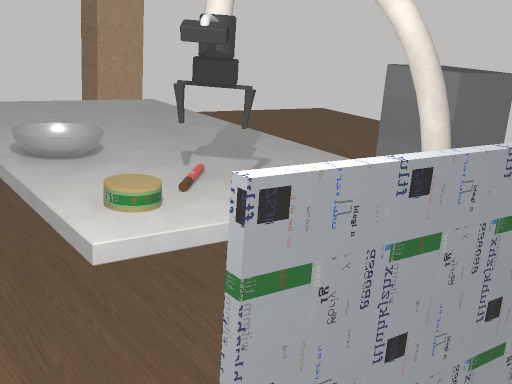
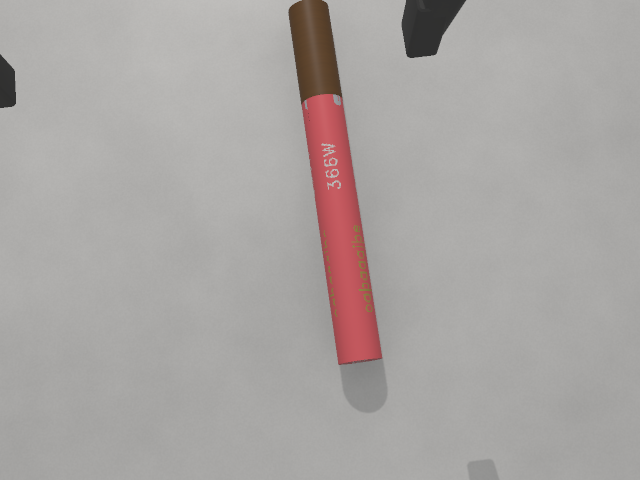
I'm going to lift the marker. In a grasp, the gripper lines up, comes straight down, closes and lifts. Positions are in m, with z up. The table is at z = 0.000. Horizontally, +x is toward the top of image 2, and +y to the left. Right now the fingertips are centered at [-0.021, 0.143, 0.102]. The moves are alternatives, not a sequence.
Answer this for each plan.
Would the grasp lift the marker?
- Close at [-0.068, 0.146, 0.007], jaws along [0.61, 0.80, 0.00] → No
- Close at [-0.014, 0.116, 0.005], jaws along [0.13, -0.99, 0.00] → Yes
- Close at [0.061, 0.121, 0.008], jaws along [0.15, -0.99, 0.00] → No
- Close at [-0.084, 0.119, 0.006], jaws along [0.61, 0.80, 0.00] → No
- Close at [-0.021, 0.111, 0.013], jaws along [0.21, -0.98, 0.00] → No
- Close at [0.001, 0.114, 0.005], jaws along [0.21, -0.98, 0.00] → Yes
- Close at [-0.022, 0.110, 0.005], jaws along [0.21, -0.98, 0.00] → Yes
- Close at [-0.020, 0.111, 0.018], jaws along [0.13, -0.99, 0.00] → No
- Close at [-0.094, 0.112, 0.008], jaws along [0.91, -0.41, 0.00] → No
